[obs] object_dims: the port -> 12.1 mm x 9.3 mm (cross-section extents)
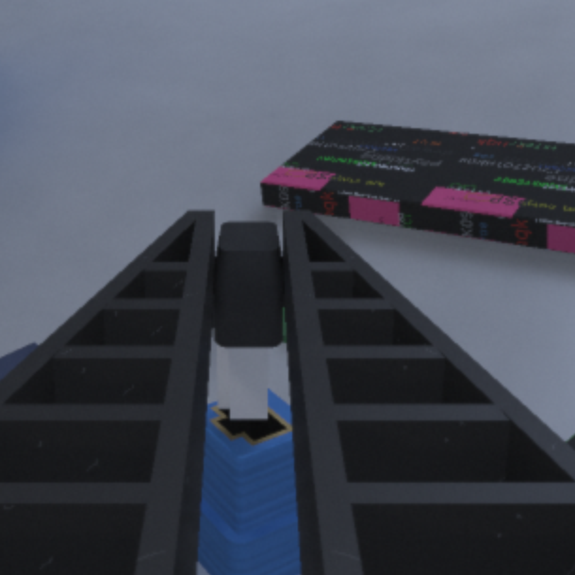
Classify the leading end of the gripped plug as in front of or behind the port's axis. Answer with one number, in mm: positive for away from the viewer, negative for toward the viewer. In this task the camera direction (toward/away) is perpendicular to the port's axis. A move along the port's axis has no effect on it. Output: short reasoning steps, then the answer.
Leading end at [248, 401], port at [252, 418]
Gap along the axis ≈ 3.1 mm
Pushed straight in, it lands at [248, 416]
Its miss has a component of 1.9 px away from the viewer
Scale that way ≈ 3.13 px/mm
Offset = 1.9 / 3.13 = 0.6 mm
=> 0.6
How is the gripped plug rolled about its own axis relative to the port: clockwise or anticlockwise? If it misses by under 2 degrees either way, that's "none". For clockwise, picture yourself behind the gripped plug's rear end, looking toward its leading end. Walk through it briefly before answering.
Across its leading end, its midline runs from [224, 401] to [273, 401]
Matched to the port, that would run from [227, 409] to [269, 394]
So it's rolled about 33° clockwise
=> Clockwise
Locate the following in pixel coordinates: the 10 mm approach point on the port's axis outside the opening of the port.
[252, 369]
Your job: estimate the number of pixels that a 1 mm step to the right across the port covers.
5.6
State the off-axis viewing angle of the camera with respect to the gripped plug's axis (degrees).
58 degrees
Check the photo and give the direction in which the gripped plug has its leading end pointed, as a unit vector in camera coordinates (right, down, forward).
[0.00, 0.94, 0.34]
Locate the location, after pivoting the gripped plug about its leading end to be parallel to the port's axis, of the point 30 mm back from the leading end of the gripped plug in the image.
[248, 247]
